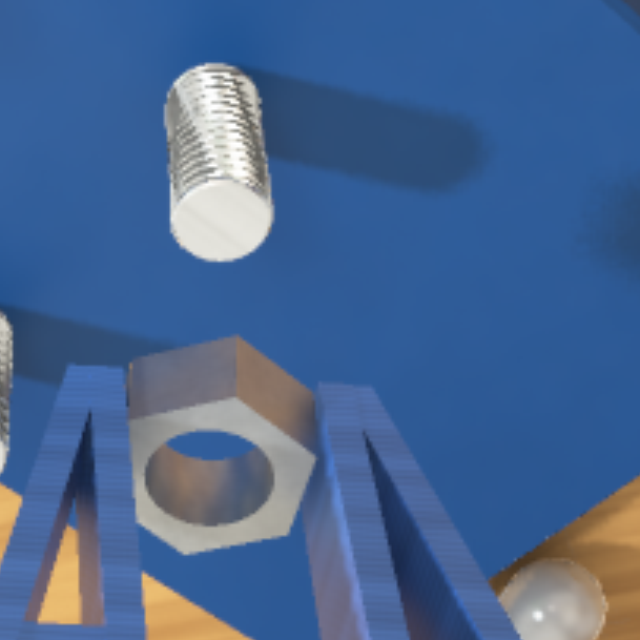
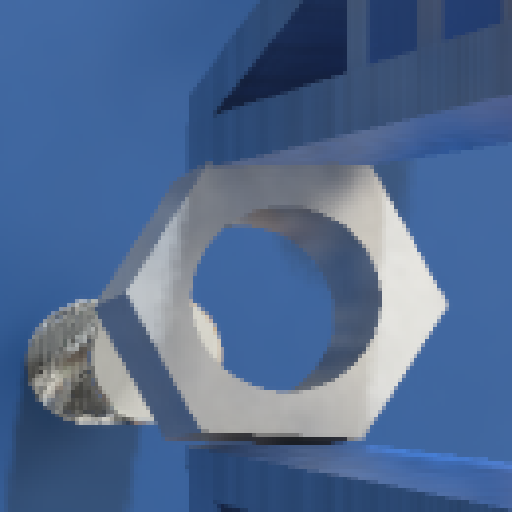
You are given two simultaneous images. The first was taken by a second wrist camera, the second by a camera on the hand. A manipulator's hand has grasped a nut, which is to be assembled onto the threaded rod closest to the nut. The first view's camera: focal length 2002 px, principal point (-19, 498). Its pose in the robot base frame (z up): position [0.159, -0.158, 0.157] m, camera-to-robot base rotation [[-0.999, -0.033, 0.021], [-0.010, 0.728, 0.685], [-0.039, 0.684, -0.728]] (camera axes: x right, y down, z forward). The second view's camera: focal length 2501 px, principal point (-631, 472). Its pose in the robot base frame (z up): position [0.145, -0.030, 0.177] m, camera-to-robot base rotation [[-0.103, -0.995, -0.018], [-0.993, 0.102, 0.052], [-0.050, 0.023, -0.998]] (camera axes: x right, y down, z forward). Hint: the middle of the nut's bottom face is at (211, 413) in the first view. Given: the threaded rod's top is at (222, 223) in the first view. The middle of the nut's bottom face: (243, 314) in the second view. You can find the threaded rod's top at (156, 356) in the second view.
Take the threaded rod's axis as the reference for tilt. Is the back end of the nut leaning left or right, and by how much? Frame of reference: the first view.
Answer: Left, 4°

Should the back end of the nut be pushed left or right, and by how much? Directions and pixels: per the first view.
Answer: Right, 4°

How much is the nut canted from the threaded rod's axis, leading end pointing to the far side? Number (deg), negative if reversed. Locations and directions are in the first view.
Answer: +1
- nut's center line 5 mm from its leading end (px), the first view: (209, 461)
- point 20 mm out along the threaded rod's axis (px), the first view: (236, 390)
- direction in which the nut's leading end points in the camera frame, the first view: [0.11, -0.68, 0.73]
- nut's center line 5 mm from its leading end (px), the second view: (274, 303)
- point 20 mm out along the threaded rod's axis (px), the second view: (261, 347)
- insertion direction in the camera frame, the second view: [0.05, -0.02, 1.00]
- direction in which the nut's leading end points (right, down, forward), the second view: [0.05, 0.05, 1.00]
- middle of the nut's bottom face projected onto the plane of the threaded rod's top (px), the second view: (133, 329)
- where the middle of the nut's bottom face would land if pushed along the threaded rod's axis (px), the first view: (199, 234)
